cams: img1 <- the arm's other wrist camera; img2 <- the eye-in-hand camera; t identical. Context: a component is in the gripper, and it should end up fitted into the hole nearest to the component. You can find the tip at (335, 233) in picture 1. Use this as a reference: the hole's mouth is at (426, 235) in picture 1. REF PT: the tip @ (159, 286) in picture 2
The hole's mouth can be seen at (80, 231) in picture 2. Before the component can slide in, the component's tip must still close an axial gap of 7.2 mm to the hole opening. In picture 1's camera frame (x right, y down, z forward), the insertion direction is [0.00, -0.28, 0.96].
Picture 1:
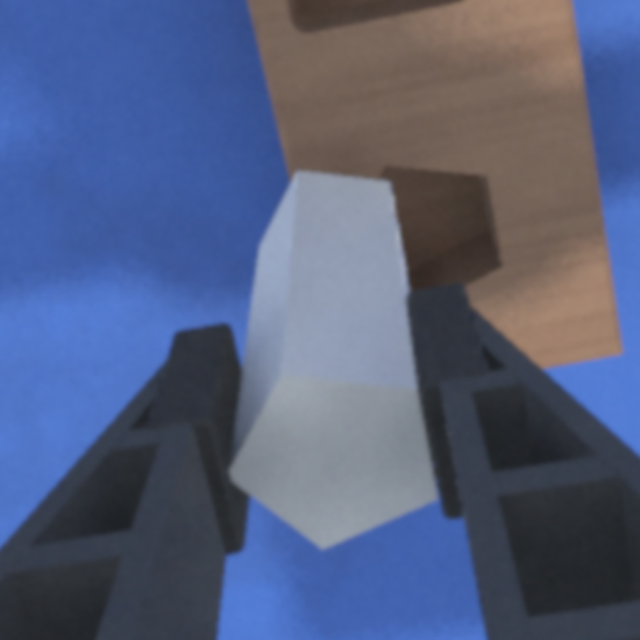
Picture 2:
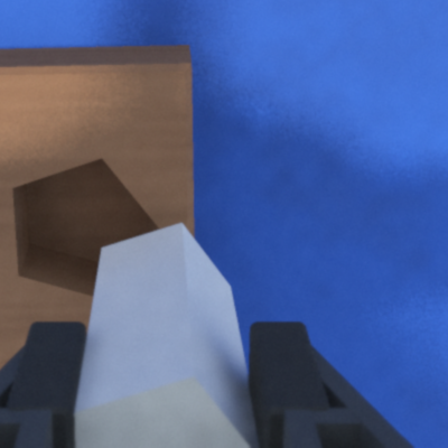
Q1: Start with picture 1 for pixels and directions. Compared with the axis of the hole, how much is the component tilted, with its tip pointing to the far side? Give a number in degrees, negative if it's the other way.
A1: -2

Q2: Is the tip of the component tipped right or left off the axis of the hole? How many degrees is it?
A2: Right, 1°

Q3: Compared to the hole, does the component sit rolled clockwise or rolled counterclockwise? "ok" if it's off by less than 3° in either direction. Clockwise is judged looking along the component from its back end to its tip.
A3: ok

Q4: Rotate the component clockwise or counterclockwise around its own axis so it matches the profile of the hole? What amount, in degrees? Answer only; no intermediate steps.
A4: Counterclockwise, 1°

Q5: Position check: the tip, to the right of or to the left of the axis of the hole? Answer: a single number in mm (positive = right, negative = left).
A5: -12.9

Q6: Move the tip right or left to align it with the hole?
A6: Right

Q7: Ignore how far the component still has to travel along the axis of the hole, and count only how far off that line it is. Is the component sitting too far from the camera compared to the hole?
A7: No

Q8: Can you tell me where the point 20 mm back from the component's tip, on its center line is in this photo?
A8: (335, 310)

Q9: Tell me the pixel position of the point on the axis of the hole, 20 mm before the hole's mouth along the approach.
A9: (441, 301)

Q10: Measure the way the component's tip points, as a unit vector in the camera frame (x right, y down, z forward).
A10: [0.00, -0.32, 0.95]

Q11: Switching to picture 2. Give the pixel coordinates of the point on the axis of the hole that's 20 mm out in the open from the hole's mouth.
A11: (66, 287)

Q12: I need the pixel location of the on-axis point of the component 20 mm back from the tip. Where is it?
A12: (160, 348)

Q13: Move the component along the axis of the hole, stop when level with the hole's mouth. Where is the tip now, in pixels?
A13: (160, 267)

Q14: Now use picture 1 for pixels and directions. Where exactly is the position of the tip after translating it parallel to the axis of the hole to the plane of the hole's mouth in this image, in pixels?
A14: (335, 212)
